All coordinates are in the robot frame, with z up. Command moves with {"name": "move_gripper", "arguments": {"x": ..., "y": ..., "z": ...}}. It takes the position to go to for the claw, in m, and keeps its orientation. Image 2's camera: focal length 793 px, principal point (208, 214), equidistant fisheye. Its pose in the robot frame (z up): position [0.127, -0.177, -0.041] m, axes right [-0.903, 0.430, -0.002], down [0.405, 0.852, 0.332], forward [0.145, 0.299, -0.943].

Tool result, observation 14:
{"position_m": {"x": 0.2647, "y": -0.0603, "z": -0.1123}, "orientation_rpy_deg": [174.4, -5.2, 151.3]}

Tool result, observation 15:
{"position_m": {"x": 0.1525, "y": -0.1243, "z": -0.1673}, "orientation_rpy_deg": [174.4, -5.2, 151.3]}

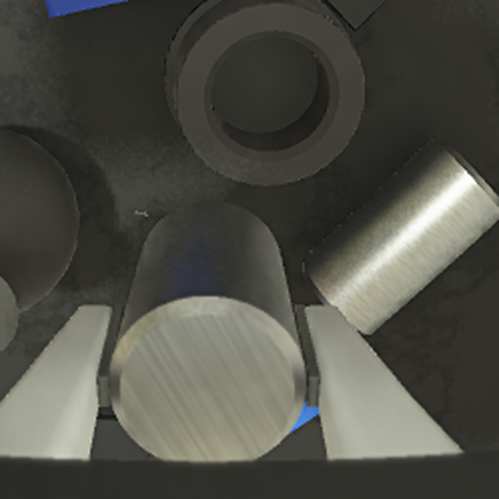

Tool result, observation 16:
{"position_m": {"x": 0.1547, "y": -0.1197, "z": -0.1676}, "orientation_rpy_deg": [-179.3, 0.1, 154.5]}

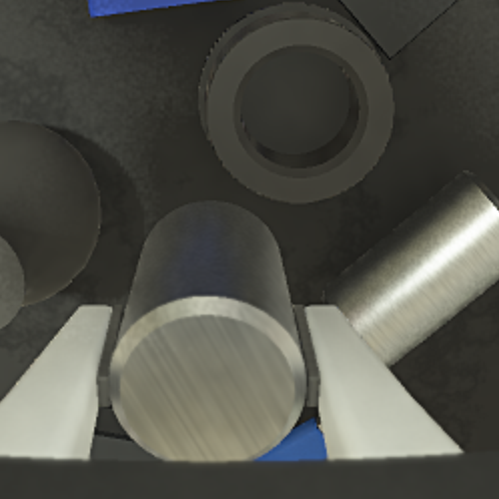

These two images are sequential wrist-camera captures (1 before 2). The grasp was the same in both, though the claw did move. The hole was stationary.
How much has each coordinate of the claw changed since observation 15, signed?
{"x": 0.0022, "y": 0.0046, "z": -0.0003}
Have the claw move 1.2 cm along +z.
{"name": "move_gripper", "arguments": {"x": 0.1547, "y": -0.1197, "z": -0.1556}}
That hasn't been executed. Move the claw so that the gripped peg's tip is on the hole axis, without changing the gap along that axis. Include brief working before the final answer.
Now at {"x": 0.1547, "y": -0.1197, "z": -0.1676}
Move by {"x": -0.0312, "y": -0.0128, "z": 0.0000}
x: 0.1547 - 0.0312 = 0.1235
y: -0.1197 - 0.0128 = -0.1325
z: -0.1676 + 0.0000 = -0.1676
Answer: {"name": "move_gripper", "arguments": {"x": 0.1235, "y": -0.1325, "z": -0.1676}}
